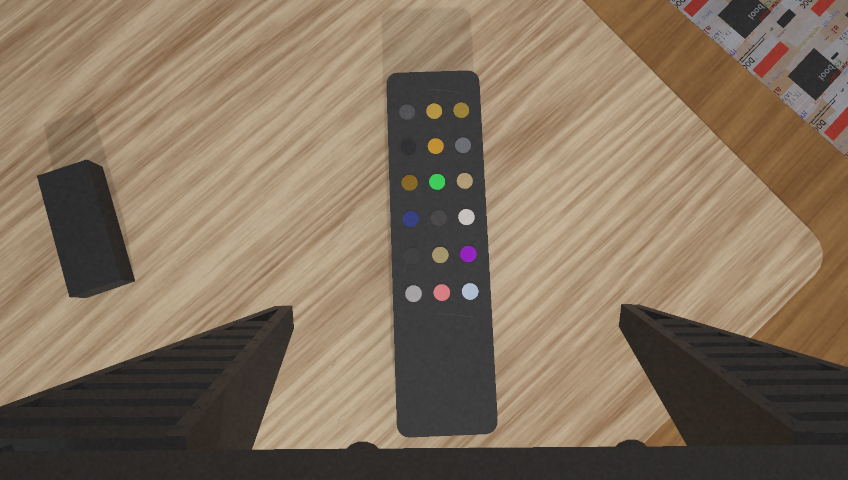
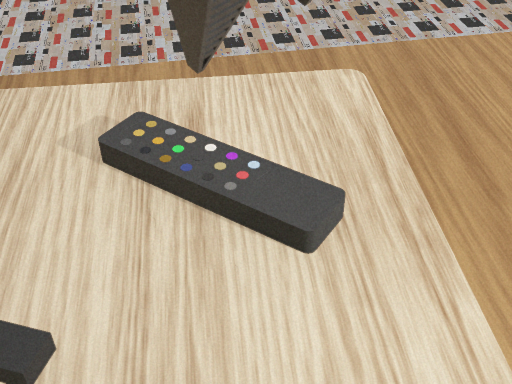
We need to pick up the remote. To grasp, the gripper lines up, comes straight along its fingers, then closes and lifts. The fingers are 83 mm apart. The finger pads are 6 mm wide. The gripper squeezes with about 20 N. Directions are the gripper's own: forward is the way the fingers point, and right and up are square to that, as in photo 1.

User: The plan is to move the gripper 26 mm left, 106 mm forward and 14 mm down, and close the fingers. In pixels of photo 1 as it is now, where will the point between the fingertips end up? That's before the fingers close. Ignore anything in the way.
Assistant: (380, 242)

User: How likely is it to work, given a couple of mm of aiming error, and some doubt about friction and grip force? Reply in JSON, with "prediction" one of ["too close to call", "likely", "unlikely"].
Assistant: {"prediction": "unlikely"}

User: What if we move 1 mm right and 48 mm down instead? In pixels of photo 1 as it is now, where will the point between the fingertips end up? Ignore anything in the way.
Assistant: (458, 473)

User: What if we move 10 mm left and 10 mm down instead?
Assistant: (419, 351)

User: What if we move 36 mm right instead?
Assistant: (598, 316)

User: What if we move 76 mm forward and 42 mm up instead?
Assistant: (444, 120)

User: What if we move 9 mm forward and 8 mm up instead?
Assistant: (455, 275)

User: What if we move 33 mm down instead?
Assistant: (454, 427)

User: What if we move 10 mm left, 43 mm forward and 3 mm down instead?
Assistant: (418, 268)

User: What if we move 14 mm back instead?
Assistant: (461, 342)
